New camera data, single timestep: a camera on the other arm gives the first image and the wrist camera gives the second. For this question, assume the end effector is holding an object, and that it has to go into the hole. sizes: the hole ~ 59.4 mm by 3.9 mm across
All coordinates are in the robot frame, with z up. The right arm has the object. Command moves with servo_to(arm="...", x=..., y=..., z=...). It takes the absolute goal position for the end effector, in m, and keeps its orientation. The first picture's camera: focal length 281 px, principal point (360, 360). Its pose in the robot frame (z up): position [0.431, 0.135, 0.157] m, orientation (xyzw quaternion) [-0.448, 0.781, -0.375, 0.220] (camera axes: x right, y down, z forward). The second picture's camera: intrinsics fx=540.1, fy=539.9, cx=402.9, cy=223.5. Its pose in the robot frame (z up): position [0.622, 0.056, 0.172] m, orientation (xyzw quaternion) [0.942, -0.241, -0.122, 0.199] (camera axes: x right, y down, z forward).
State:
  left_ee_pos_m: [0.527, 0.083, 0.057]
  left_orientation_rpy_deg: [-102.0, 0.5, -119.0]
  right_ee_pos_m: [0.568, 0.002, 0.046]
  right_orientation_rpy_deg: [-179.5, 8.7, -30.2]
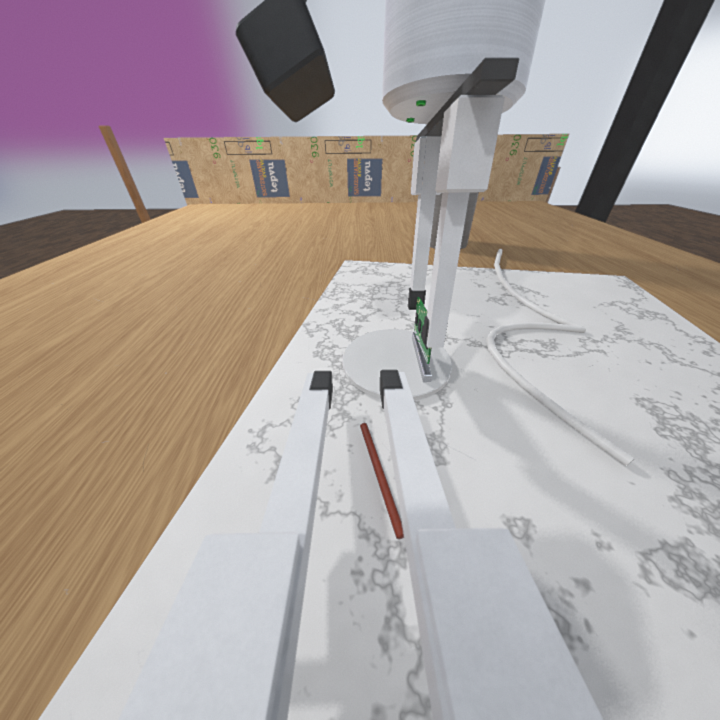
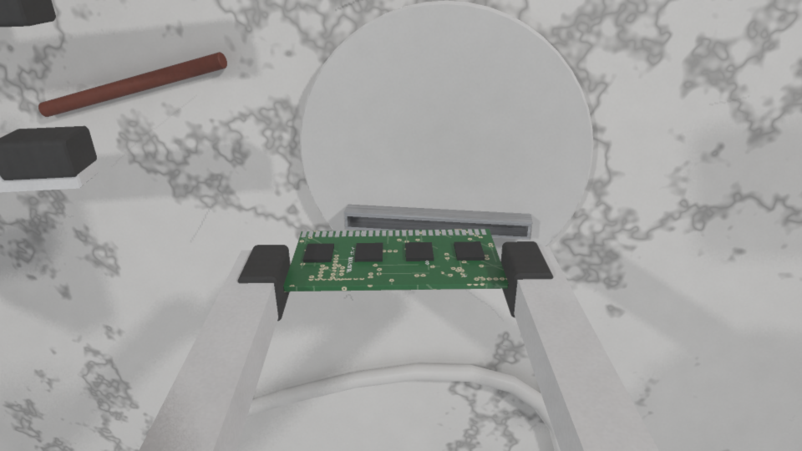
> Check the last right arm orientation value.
[-179.5, 8.7, -30.2]

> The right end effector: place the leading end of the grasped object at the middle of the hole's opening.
servo_to(arm="right", x=0.576, y=-0.007, z=0.032)
